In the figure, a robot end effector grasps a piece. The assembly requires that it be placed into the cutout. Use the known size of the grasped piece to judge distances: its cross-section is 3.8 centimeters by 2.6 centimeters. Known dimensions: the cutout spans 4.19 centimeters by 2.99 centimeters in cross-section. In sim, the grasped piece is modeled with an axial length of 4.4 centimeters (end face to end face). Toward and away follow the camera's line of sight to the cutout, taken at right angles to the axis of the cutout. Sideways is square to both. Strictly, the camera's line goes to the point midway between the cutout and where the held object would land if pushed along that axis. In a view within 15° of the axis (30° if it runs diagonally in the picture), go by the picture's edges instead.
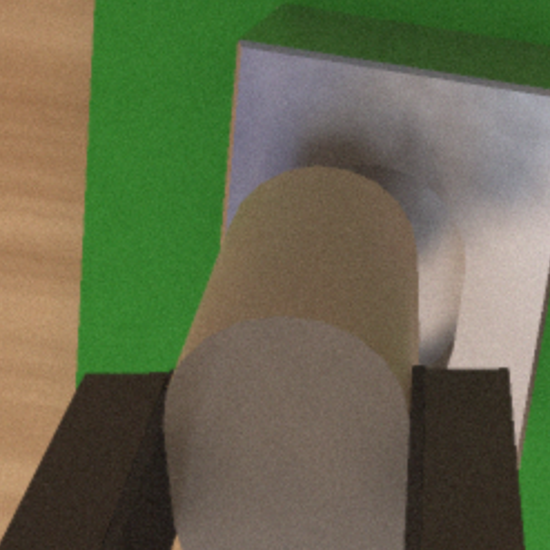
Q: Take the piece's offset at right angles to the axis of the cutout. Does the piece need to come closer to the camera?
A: No.
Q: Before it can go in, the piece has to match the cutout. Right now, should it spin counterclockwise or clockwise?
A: clockwise
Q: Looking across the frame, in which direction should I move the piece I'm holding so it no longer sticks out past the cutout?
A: To the right.
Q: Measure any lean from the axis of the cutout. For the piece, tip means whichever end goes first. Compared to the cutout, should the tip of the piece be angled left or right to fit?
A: Right.
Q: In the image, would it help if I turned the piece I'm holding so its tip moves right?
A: Yes
